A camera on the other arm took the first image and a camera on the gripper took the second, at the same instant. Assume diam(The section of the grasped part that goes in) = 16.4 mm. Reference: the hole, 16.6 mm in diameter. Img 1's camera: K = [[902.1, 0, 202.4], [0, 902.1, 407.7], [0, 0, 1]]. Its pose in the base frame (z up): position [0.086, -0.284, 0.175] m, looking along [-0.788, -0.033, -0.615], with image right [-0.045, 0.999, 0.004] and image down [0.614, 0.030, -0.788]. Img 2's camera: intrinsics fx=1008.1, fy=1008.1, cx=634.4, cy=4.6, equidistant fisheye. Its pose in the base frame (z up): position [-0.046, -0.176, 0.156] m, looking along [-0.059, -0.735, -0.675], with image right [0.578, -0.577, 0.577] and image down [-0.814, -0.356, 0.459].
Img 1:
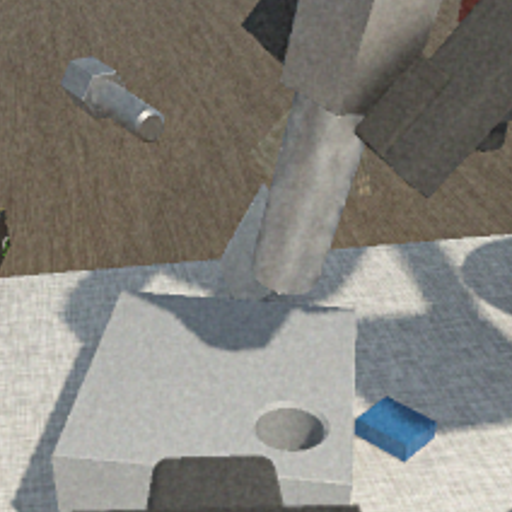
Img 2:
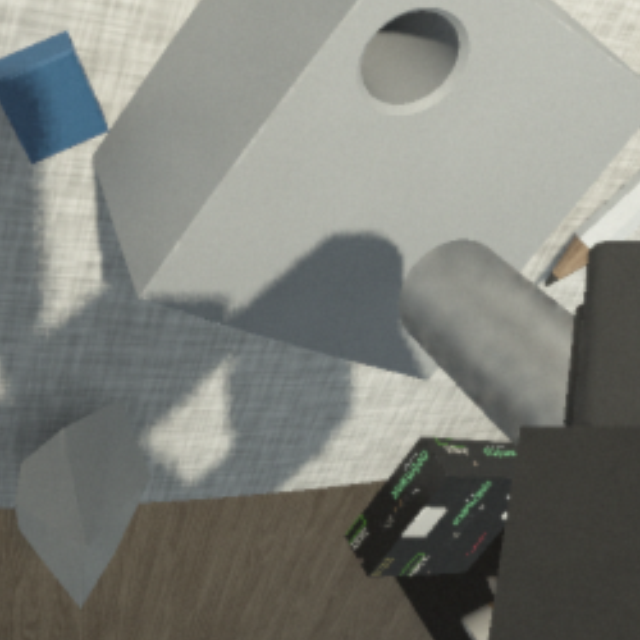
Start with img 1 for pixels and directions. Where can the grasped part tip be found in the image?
[283, 275]
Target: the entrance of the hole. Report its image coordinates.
[290, 425]
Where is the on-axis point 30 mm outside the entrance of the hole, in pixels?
[298, 318]
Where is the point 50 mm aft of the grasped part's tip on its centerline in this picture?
[340, 86]
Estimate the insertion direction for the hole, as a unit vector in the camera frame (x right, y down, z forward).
[0.00, 0.79, 0.62]
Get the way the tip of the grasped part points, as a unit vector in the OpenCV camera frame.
[-0.15, 0.62, 0.77]
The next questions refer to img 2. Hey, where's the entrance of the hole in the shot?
[414, 62]
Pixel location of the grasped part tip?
[446, 288]
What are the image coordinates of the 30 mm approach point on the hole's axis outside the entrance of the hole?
[511, 177]
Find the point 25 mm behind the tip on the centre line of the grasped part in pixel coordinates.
[541, 375]
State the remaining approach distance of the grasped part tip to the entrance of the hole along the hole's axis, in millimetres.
29 mm
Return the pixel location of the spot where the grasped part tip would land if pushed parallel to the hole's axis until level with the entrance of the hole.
[361, 166]
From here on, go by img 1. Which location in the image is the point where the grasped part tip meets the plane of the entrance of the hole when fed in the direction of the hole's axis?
[276, 377]
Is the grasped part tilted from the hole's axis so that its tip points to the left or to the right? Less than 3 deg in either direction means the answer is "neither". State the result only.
left
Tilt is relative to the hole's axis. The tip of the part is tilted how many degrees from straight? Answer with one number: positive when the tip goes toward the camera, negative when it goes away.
-12.5°
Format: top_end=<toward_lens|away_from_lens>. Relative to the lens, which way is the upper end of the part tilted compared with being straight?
top_end=toward_lens
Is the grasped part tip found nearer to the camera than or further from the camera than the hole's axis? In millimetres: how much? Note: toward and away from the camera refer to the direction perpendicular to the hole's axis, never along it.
further, 19 mm
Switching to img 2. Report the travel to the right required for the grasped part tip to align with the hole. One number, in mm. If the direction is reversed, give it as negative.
16
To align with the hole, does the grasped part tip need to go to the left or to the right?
right
